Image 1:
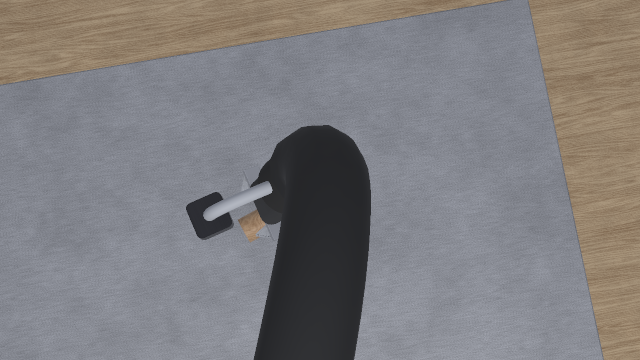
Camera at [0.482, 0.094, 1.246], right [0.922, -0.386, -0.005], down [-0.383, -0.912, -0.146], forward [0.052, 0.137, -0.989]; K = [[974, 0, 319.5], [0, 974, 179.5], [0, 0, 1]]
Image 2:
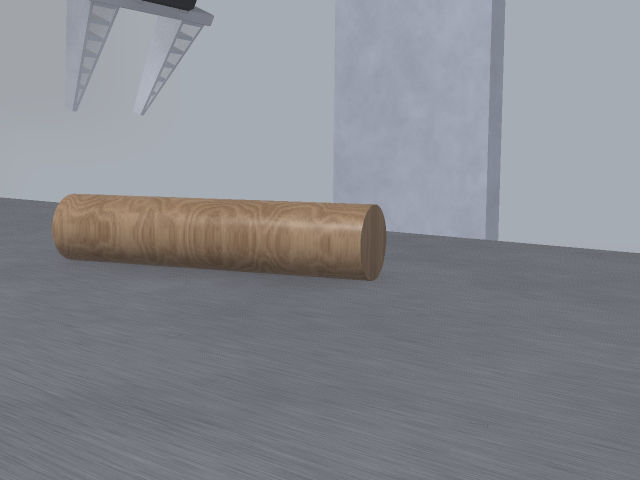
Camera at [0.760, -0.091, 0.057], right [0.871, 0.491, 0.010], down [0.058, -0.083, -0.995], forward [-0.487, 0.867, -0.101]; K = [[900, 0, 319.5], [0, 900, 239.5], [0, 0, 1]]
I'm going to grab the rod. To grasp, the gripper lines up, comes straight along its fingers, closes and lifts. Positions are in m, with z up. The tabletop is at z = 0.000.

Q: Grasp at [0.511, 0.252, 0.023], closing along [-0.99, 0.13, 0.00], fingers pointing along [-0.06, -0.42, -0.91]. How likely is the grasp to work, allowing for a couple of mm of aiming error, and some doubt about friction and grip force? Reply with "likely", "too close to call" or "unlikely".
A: unlikely
